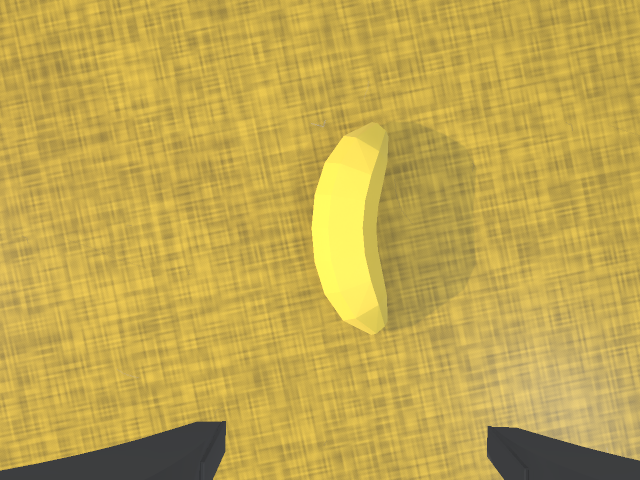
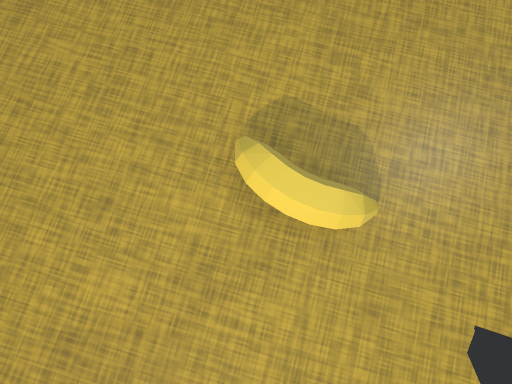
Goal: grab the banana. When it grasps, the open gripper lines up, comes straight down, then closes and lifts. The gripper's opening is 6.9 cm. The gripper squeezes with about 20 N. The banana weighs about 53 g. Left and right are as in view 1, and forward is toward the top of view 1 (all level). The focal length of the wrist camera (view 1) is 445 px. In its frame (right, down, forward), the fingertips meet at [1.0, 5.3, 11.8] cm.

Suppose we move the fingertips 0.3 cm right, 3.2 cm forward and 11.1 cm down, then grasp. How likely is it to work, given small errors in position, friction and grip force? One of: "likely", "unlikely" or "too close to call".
likely
